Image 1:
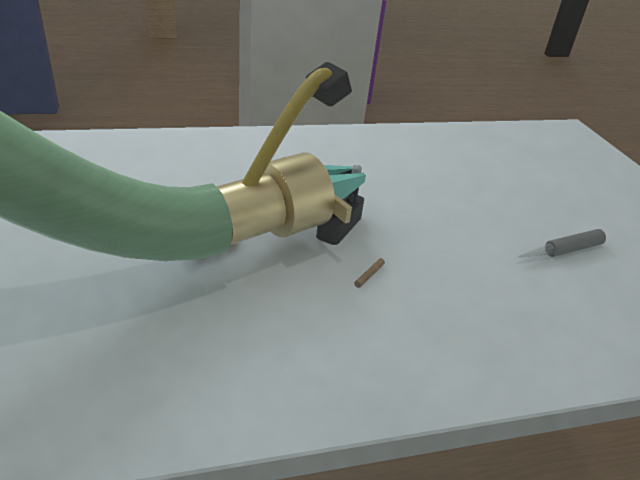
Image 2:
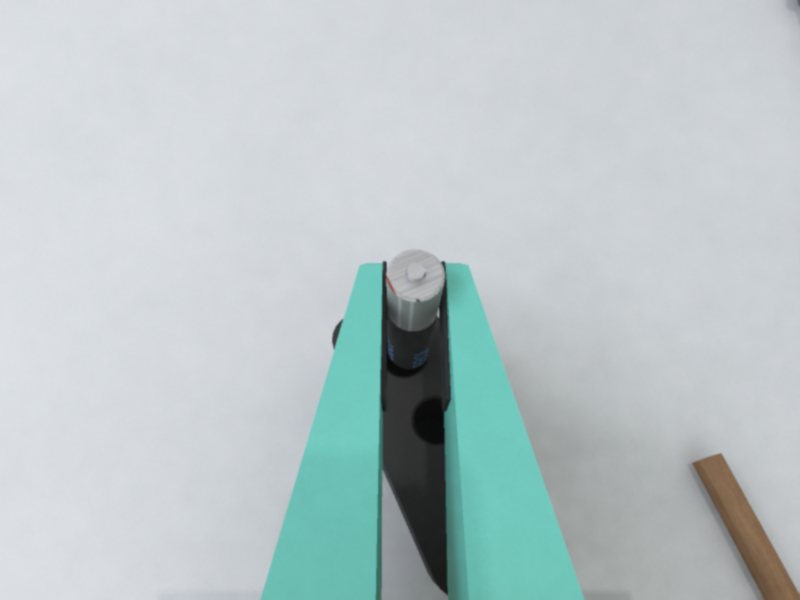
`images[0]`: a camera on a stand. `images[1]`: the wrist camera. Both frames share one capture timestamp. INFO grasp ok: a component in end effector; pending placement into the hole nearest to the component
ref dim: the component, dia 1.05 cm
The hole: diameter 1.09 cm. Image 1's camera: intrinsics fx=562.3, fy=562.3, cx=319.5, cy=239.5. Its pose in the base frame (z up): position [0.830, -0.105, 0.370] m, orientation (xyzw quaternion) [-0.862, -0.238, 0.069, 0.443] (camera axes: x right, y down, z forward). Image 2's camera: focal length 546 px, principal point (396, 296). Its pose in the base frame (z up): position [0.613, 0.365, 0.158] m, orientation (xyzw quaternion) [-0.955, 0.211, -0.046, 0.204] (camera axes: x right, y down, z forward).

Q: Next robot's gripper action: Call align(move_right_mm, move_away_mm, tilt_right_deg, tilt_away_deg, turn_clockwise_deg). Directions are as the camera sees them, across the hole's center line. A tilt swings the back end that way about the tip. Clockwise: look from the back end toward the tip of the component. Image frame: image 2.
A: align(-1.1, -1.6, 0, 1, 0)
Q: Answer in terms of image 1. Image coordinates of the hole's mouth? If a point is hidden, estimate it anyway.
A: (350, 200)
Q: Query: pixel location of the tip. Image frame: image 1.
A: (352, 200)
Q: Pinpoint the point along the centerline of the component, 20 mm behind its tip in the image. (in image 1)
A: (354, 185)
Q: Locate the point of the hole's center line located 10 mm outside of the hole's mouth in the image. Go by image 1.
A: (352, 193)
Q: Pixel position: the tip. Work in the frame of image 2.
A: (408, 349)
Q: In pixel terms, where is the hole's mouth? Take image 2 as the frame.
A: (404, 355)
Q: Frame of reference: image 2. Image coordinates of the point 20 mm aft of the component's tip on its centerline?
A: (411, 321)
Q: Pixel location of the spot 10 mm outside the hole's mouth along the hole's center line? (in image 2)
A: (404, 341)
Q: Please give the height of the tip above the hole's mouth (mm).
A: 0.2
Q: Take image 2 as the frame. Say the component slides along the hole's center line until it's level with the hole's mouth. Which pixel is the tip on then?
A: (408, 349)
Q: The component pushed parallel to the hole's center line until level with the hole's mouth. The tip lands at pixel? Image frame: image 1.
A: (352, 200)
